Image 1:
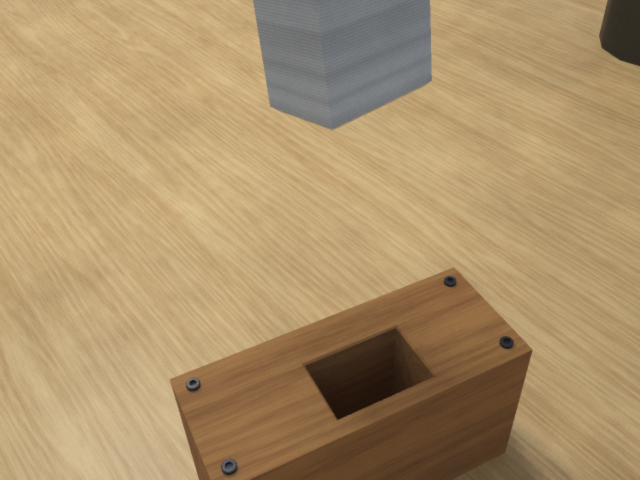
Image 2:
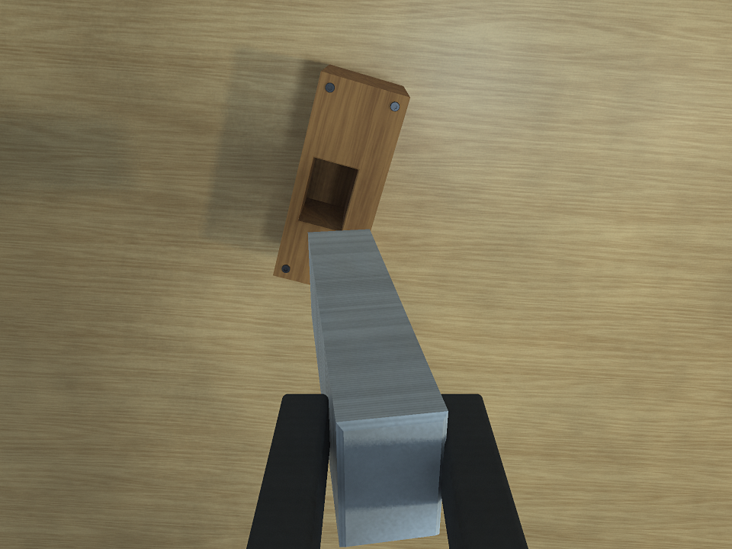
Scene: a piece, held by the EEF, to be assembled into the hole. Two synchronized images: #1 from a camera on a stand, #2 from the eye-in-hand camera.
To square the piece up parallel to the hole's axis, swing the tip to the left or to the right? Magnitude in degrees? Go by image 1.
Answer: 4.8° left
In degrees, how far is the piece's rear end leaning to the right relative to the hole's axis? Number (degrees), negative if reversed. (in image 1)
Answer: -4.8
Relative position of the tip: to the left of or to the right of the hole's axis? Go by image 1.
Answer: left
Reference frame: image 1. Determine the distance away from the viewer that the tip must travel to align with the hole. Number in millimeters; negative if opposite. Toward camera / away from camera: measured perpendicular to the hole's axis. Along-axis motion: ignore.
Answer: -9
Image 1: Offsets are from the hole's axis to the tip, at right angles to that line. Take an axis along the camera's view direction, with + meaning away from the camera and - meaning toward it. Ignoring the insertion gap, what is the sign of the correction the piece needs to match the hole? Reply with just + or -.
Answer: -
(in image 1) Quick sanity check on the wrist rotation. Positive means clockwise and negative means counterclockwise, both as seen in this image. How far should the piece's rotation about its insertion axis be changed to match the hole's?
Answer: 15.7°
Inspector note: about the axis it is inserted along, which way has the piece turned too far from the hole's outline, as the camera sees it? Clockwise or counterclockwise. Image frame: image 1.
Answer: counterclockwise
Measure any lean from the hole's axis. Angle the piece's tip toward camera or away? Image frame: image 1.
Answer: away
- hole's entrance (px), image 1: (368, 369)
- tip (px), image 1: (352, 98)
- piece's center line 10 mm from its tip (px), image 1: (348, 54)
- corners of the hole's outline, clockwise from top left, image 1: (304, 364), (396, 326), (434, 375), (337, 418)
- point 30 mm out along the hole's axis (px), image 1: (370, 298)
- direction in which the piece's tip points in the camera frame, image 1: [0.11, 0.83, 0.55]
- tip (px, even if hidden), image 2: (339, 271)
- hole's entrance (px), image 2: (327, 195)
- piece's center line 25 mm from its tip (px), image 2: (348, 306)
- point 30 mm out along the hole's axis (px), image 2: (322, 214)
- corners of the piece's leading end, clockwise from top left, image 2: (311, 234), (365, 231), (365, 306), (314, 310)
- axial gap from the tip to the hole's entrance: 85 mm
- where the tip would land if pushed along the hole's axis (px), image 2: (348, 202)
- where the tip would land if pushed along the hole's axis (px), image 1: (352, 345)
